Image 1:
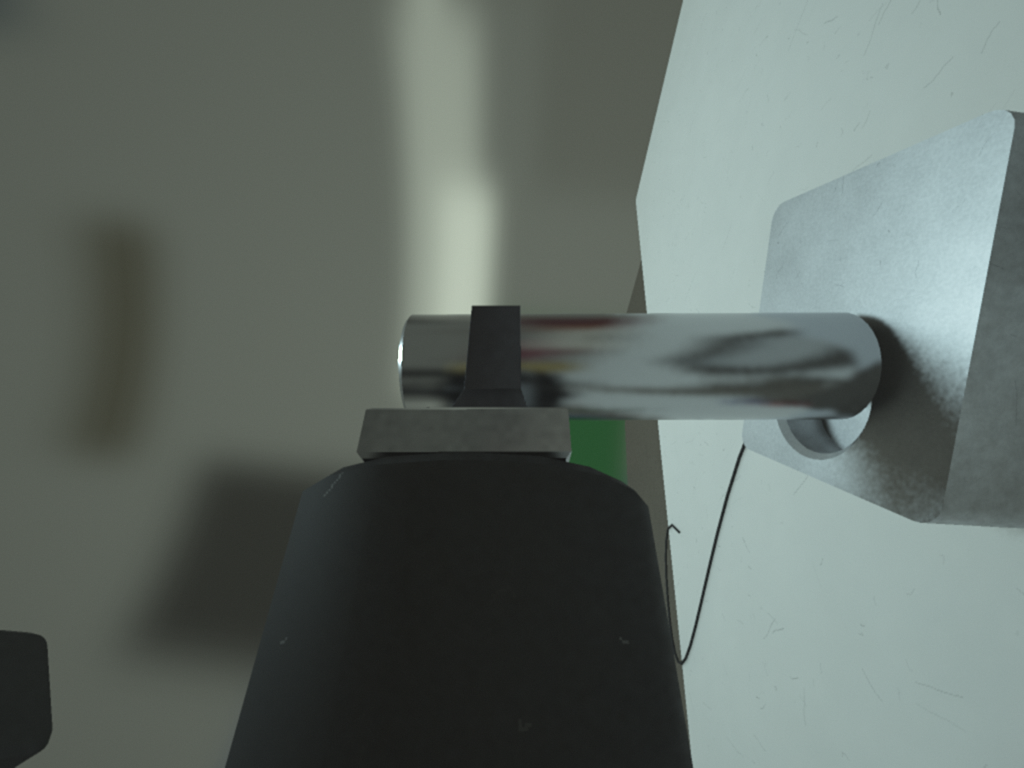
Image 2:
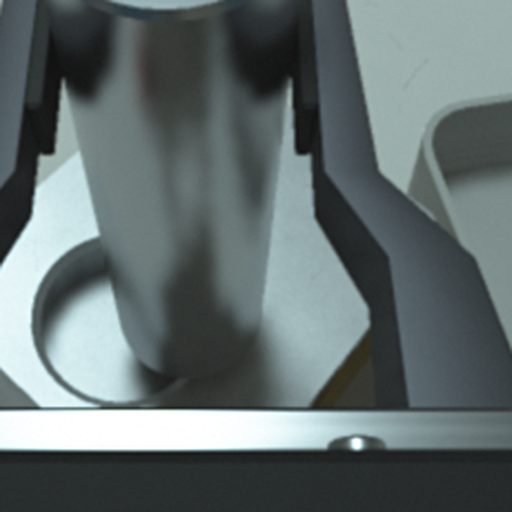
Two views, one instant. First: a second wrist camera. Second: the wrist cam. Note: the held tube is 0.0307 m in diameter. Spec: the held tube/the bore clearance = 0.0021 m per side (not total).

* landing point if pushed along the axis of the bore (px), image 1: (847, 366)
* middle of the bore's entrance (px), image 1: (816, 397)
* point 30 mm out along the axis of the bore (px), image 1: (725, 389)
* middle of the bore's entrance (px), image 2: (122, 316)
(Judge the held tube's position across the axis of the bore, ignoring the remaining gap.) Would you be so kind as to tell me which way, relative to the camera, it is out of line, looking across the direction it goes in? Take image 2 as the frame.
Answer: Away from the camera
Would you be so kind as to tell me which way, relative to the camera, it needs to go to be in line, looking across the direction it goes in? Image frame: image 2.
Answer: Toward the camera
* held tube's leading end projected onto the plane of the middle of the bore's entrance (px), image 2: (188, 311)
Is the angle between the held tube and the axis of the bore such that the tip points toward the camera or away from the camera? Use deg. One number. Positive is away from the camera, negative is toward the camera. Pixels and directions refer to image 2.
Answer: +2
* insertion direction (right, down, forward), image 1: [0.99, 0.08, 0.08]
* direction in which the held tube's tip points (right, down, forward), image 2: [0.00, 0.56, 0.83]
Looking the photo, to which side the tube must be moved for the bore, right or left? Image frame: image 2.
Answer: Left
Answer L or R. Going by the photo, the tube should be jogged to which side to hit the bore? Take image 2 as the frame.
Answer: L
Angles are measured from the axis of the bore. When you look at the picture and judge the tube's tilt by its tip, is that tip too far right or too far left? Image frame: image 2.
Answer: The tip is too far right.
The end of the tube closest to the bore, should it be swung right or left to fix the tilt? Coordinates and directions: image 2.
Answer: It should be swung left.
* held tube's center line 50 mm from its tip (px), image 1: (663, 366)
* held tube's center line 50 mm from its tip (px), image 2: (184, 202)
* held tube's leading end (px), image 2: (190, 306)
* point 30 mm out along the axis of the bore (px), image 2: (129, 258)
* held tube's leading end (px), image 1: (837, 366)
